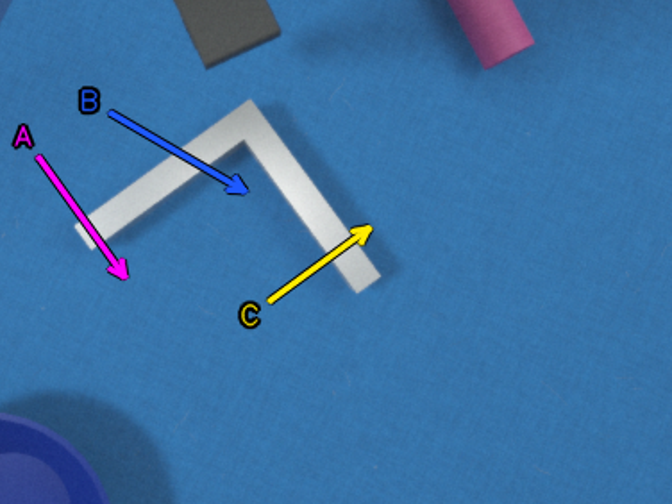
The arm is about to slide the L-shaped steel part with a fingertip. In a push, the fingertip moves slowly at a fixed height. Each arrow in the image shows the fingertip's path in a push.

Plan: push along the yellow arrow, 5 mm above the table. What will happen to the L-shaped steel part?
It slides, and turns counterclockwise by about 25° (seen from above).
